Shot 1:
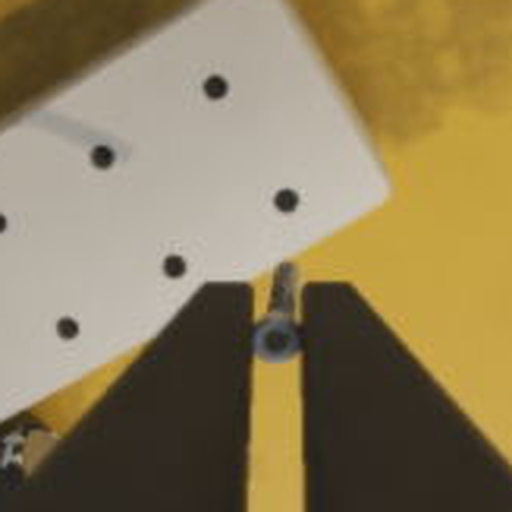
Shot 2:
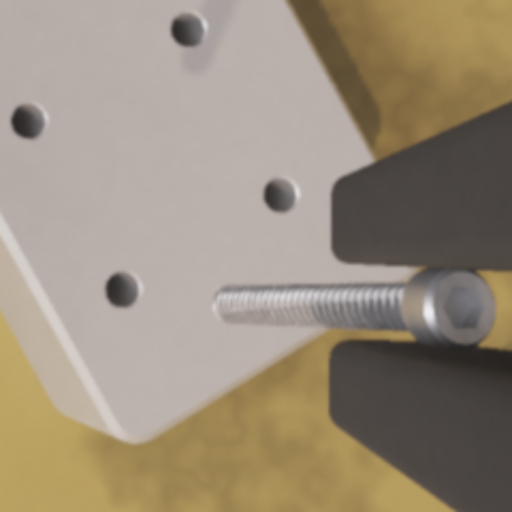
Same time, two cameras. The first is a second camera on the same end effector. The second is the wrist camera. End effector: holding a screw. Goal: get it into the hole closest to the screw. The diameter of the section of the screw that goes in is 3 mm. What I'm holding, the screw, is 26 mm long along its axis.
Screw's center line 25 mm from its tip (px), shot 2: (450, 307)
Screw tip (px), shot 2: (229, 304)
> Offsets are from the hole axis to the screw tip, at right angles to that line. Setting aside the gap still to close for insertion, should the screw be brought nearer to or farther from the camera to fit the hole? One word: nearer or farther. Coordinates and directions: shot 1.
nearer
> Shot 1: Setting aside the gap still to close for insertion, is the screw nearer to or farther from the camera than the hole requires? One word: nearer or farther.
farther
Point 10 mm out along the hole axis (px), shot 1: (286, 222)
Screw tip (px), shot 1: (287, 272)
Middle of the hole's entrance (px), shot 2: (123, 289)
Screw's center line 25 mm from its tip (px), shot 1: (276, 338)
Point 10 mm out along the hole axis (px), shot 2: (162, 294)
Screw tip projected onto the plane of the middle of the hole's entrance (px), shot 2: (111, 289)
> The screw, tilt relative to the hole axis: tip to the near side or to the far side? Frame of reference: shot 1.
Far side
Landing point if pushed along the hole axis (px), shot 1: (286, 208)
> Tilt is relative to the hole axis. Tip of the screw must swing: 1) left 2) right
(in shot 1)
1
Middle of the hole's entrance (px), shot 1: (286, 200)
